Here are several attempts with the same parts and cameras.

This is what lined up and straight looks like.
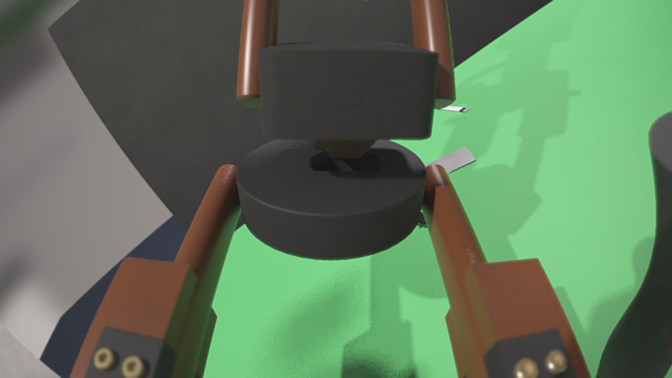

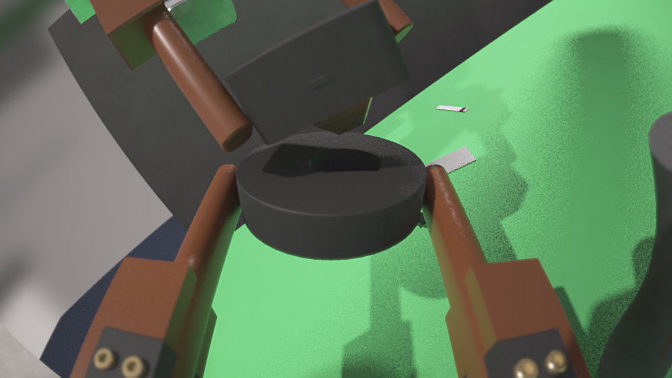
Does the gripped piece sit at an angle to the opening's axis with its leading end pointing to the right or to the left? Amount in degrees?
right, 26 degrees
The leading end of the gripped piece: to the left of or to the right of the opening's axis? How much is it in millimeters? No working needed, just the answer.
right, 2 mm
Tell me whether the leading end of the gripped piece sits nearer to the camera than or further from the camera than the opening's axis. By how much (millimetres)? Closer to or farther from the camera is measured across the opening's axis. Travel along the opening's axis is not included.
further, 7 mm
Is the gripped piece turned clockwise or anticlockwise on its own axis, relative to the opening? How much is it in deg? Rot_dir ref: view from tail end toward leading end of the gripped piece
anticlockwise, 2 degrees
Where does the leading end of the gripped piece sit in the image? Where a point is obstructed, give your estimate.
[350, 126]
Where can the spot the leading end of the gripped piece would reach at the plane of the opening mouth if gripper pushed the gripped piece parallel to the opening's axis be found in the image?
[350, 154]

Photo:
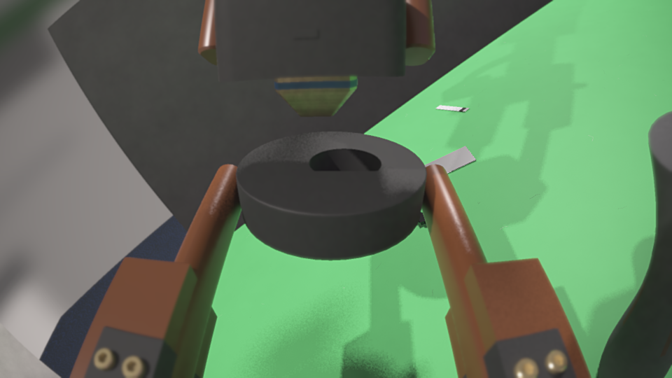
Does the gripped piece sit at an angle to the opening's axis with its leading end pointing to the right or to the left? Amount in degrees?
right, 1 degree
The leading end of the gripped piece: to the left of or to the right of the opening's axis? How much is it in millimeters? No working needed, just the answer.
left, 9 mm
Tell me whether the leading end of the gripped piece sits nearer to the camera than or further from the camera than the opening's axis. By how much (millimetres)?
nearer, 5 mm
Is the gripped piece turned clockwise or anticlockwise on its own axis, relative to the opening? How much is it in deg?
clockwise, 1 degree
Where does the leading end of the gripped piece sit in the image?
[316, 114]
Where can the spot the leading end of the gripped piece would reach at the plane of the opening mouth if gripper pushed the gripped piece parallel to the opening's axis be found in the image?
[318, 168]

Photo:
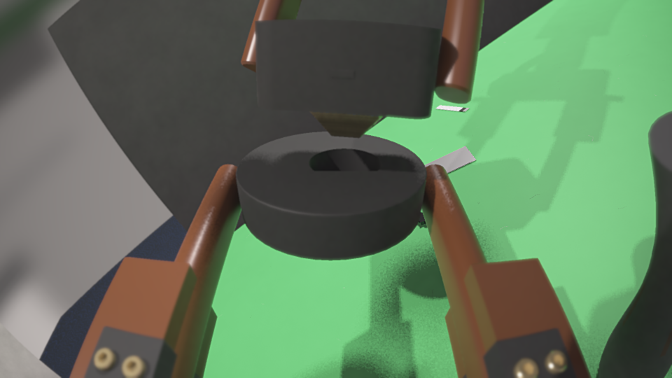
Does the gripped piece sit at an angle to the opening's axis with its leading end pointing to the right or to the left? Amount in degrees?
left, 2 degrees
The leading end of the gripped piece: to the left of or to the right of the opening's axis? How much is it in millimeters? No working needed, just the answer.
0 mm
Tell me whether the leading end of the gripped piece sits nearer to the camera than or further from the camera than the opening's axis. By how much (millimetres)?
0 mm
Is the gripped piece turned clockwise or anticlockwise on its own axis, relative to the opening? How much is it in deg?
clockwise, 6 degrees
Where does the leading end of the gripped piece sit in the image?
[346, 133]
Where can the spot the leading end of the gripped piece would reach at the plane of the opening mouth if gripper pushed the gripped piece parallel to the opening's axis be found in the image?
[345, 162]

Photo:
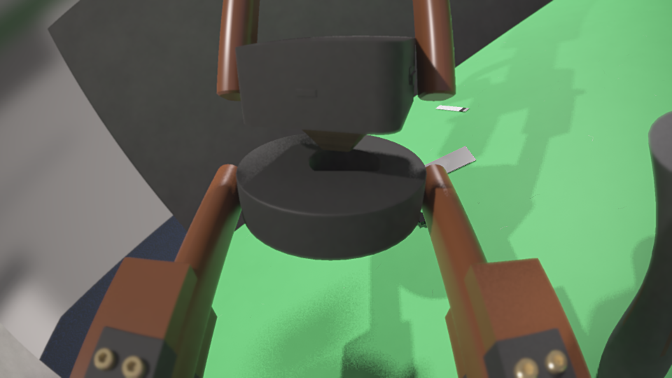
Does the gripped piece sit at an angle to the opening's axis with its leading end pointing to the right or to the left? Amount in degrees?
right, 2 degrees
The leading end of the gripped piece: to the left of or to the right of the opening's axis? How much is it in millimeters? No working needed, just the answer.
left, 3 mm
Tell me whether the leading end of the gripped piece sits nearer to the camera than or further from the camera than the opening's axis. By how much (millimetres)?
further, 1 mm
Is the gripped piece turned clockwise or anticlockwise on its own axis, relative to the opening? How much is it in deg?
clockwise, 19 degrees
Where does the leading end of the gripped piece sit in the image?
[337, 147]
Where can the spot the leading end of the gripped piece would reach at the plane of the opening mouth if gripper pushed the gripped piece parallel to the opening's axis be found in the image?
[337, 160]

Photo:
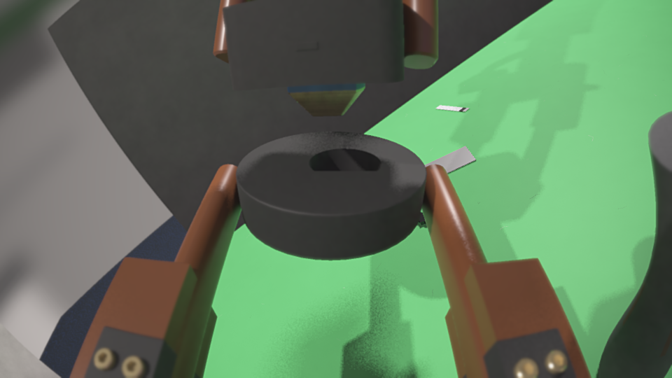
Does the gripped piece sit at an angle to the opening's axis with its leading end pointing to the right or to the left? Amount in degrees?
right, 4 degrees
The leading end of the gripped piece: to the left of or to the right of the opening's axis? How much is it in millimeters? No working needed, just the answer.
left, 6 mm
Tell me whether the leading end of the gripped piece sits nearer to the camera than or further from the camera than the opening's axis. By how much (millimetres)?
further, 1 mm
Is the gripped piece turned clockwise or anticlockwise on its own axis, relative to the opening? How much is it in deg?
clockwise, 8 degrees
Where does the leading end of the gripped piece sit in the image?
[328, 113]
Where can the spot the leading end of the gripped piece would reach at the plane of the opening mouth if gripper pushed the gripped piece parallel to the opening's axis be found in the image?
[328, 160]

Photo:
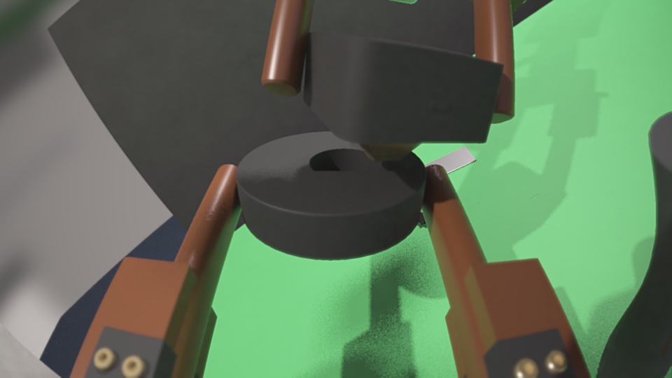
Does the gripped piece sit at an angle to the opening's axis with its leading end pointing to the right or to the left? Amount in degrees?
left, 5 degrees
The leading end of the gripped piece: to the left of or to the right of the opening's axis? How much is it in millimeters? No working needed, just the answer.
right, 13 mm
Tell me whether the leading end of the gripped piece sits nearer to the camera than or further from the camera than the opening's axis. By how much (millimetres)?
nearer, 5 mm
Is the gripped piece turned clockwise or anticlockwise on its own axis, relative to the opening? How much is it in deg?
anticlockwise, 18 degrees
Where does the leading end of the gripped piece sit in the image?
[383, 156]
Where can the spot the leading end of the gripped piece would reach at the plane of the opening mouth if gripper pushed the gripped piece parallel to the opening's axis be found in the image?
[382, 169]

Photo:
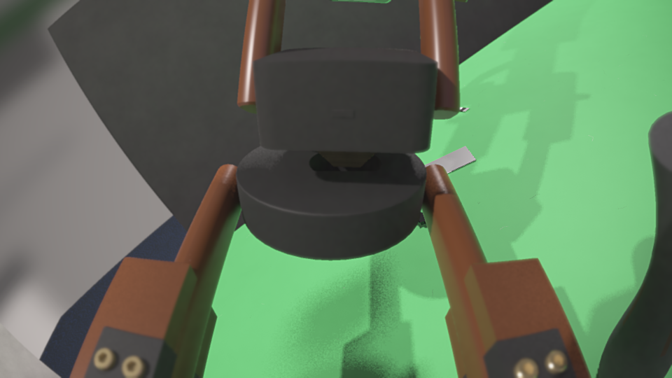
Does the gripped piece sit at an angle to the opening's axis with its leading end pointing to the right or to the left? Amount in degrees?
right, 1 degree
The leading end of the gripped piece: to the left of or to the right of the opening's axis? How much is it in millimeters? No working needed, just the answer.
right, 1 mm
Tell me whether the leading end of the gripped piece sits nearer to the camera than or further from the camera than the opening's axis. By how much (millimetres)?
nearer, 2 mm
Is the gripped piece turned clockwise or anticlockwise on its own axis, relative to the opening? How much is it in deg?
clockwise, 5 degrees
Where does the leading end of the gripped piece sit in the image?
[347, 163]
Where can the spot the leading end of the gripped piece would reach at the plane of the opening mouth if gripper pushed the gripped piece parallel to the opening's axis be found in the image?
[347, 164]
